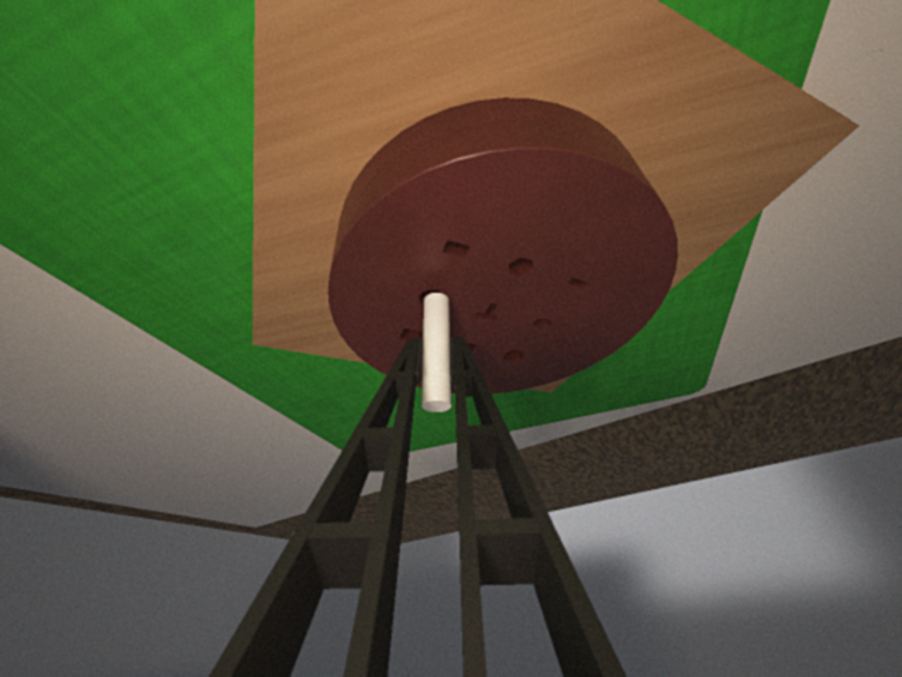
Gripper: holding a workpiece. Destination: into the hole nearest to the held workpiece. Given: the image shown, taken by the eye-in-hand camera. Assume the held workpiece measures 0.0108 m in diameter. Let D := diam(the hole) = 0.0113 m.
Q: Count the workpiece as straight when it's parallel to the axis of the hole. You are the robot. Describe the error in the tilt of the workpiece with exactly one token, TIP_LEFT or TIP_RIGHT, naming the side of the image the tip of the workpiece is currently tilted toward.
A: TIP_RIGHT

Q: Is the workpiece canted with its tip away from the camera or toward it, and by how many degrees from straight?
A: Tip toward the camera, 5°

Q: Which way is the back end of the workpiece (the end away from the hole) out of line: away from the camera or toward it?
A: Away from the camera

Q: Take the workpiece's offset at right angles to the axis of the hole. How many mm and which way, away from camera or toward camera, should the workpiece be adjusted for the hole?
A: 5.6 mm away from the camera.

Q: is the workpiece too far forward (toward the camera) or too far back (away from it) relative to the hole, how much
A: too far forward, 5.6 mm

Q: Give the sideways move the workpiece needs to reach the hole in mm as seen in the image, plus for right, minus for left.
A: -2.4 mm
